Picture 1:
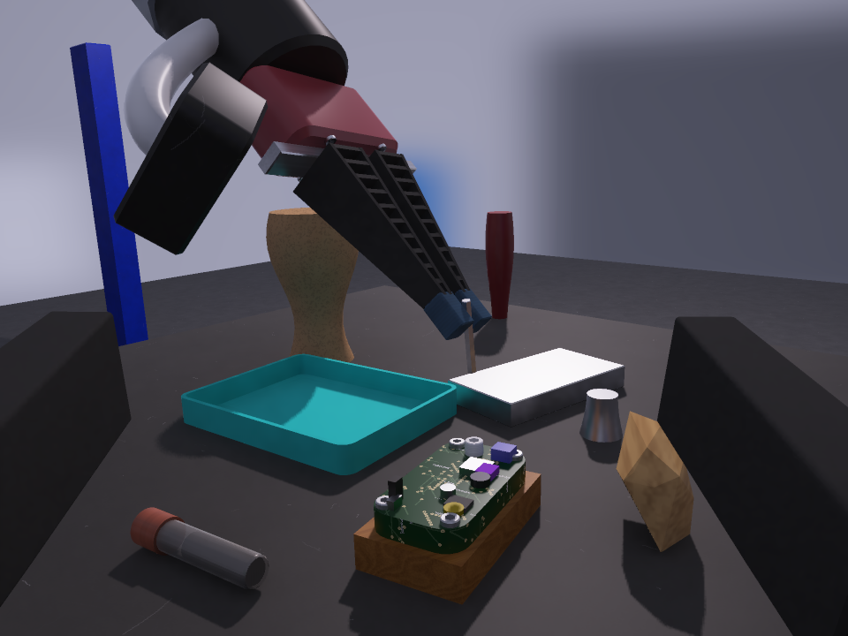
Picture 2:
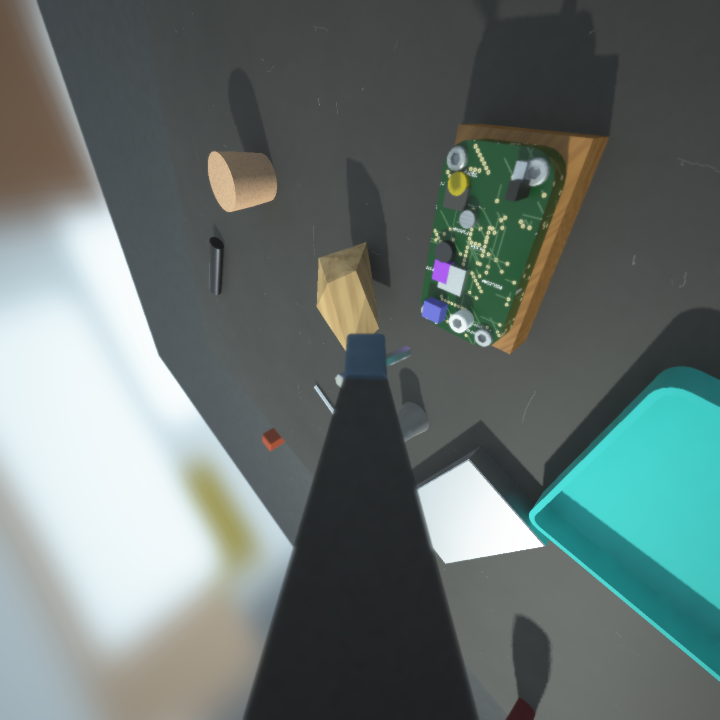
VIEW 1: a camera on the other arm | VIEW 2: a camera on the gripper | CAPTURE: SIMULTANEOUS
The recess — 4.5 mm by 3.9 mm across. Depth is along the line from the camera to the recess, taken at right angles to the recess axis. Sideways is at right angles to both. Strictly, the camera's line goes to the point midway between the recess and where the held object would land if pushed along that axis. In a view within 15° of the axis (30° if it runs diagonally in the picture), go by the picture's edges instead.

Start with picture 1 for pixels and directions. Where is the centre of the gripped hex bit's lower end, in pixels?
[471, 371]

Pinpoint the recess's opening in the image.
[474, 440]

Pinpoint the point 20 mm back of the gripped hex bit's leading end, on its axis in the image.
[468, 325]

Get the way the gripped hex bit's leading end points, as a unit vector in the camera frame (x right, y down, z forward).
[0.10, 0.93, 0.36]

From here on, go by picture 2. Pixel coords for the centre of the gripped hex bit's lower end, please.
[407, 351]

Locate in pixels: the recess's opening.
[457, 323]

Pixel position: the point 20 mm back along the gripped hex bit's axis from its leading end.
[365, 369]

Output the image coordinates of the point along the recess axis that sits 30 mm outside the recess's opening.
[406, 354]

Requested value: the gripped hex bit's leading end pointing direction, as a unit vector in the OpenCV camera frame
[0.70, -0.29, 0.65]

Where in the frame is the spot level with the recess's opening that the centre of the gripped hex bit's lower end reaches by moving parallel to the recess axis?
[457, 320]

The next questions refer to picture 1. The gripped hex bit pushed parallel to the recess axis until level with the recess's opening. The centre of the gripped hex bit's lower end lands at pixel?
[472, 441]

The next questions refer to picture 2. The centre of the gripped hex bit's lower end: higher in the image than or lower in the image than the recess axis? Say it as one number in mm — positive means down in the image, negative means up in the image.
-1

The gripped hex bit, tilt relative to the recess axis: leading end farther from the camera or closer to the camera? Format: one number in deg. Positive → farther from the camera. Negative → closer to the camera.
7

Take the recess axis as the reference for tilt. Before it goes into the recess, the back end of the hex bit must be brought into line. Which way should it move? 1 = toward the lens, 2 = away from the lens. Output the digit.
2

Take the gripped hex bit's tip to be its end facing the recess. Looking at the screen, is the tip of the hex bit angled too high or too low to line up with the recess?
Too low

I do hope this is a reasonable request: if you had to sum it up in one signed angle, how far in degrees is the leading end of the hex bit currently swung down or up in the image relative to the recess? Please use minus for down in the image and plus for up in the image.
-5°

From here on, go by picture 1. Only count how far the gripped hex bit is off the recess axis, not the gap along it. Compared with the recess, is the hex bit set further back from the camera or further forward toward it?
Further forward

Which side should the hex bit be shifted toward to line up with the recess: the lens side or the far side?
the far side

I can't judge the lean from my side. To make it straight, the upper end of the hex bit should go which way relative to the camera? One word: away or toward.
away

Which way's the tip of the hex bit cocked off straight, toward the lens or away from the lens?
Away
